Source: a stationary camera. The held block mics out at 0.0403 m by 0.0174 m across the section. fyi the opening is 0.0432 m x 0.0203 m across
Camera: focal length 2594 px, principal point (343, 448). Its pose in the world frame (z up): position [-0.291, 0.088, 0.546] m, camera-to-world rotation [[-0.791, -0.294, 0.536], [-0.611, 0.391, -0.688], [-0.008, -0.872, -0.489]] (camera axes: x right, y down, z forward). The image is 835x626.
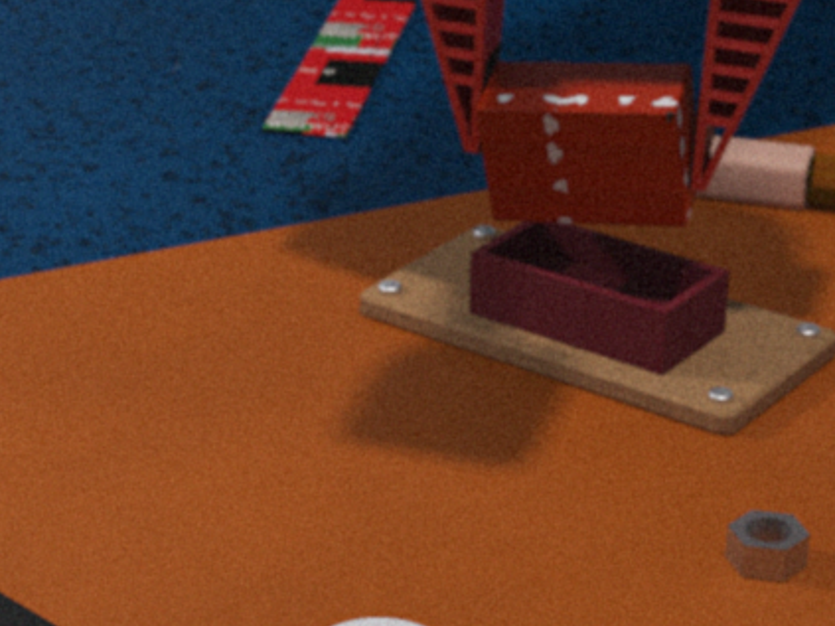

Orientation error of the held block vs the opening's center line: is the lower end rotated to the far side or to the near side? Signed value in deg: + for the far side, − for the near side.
12
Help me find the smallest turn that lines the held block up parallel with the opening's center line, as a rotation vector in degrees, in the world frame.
[14, 0, 0]
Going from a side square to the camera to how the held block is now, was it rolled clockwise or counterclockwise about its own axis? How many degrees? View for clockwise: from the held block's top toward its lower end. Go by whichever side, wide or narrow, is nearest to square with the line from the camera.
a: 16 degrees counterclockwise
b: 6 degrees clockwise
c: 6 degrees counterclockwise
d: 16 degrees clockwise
d
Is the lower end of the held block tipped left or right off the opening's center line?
right
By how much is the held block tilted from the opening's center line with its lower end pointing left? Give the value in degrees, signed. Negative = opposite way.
-8
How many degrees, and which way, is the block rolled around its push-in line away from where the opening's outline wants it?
20° counterclockwise.
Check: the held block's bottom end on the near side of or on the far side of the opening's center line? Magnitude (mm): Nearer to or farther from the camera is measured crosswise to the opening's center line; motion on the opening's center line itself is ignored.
4 mm to the far side
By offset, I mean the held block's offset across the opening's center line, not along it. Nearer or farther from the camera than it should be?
farther
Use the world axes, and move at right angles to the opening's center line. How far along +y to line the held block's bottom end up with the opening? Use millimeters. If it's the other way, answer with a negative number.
3
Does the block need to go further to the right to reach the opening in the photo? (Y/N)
Y
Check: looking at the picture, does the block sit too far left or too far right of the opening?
Too far left
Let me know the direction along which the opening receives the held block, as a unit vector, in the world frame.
[0.00, 0.00, -1.00]
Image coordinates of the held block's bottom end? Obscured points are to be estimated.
(597, 199)
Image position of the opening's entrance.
(599, 261)
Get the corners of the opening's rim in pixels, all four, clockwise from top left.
(485, 251), (539, 219), (714, 271), (662, 306)
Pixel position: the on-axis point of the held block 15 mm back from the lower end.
(589, 139)
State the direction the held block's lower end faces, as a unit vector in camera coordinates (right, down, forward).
[0.16, 0.75, 0.64]
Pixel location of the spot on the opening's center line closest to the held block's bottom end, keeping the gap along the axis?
(601, 208)
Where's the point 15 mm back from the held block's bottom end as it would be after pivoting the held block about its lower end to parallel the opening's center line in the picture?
(600, 132)
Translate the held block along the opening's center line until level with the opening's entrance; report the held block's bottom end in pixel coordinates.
(595, 252)
